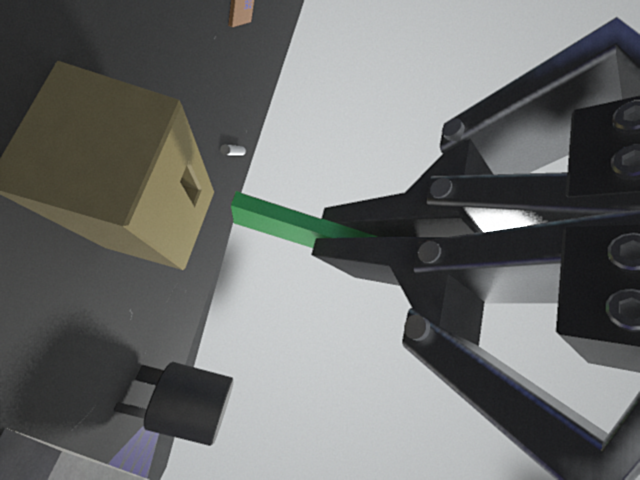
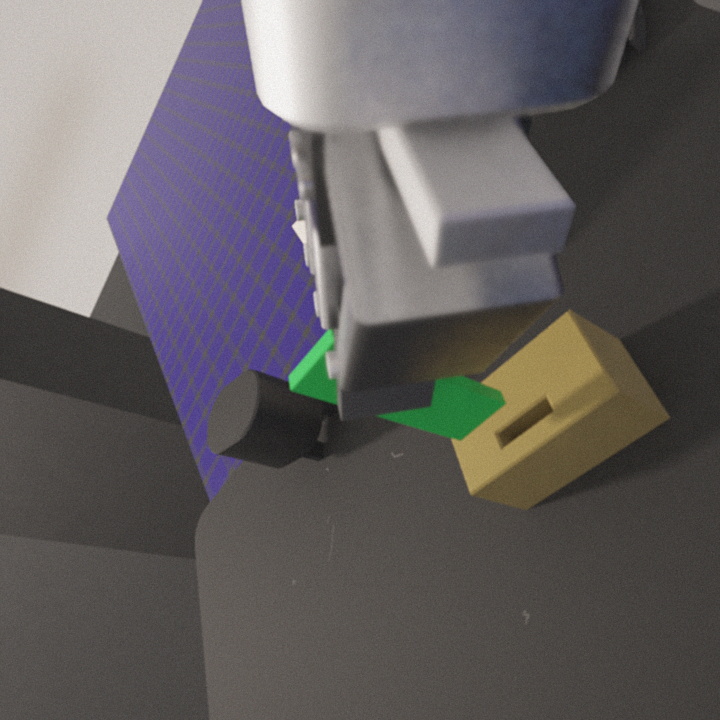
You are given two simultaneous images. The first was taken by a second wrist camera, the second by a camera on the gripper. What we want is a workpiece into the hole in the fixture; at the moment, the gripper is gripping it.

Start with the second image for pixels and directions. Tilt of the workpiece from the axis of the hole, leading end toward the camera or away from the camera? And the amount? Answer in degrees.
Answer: toward, 2°

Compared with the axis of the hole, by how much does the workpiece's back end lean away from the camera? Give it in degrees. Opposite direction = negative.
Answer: 2

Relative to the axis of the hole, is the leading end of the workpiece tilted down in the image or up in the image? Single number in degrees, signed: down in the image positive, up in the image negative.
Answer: -2

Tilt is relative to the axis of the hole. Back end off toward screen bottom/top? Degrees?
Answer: Toward screen bottom, 2°

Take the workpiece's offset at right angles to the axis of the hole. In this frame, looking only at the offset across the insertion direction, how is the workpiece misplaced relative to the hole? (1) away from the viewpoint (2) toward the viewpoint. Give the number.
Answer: 1

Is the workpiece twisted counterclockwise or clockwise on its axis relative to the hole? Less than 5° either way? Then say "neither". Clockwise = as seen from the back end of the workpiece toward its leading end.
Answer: neither
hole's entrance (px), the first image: [192, 186]
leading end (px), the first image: [234, 208]
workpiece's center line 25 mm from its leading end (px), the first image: [317, 234]
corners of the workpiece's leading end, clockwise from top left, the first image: [235, 190], [238, 211], [233, 223], [230, 205]
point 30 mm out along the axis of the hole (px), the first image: [297, 218]
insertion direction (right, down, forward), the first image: [-0.96, -0.29, -0.08]
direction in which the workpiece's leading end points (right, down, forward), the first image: [-0.95, -0.30, -0.11]
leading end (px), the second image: [481, 416]
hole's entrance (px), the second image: [523, 422]
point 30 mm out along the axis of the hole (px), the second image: [447, 391]
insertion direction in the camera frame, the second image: [0.77, 0.30, 0.56]
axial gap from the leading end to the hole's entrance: 12 mm
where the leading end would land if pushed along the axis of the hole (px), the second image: [509, 427]
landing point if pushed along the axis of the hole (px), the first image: [193, 196]
